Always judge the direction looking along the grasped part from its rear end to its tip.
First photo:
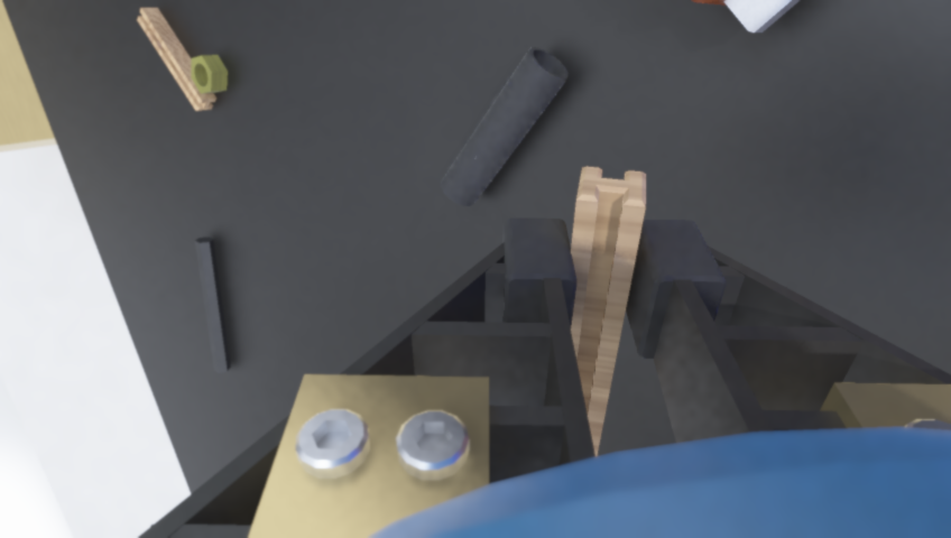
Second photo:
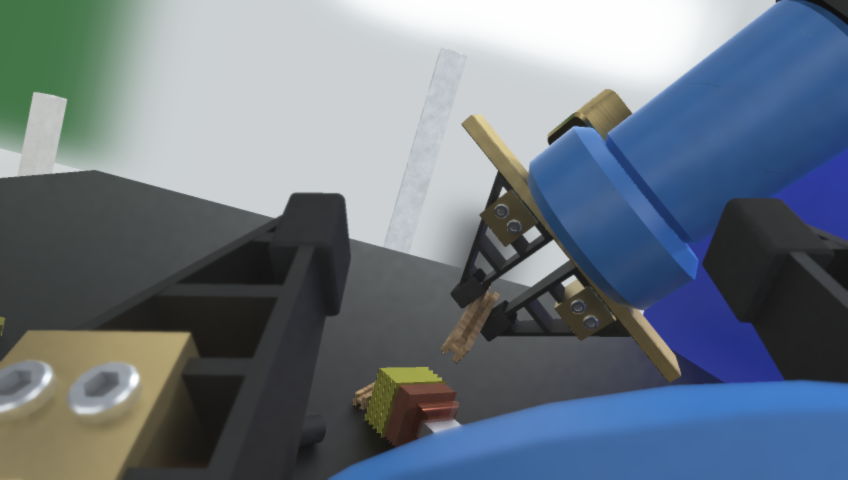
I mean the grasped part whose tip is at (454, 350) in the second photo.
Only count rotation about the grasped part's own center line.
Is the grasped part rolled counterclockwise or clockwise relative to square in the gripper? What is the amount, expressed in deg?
11.9 degrees clockwise
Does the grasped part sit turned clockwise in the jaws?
yes
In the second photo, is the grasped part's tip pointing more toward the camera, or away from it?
toward
